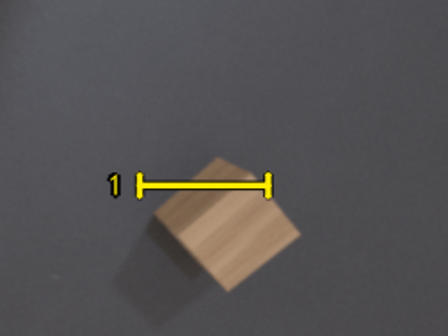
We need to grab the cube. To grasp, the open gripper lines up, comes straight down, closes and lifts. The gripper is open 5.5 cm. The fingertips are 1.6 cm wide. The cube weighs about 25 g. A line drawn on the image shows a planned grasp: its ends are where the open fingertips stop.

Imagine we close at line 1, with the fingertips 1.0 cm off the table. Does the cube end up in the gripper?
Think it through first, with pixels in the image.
Open fingertips: (139, 185) and (268, 185)
Way in: clear.
The fingers overlap it by 2.5 cm from their tips.
They only catch its edge, so the first finger pushes it aside.
Answer: No
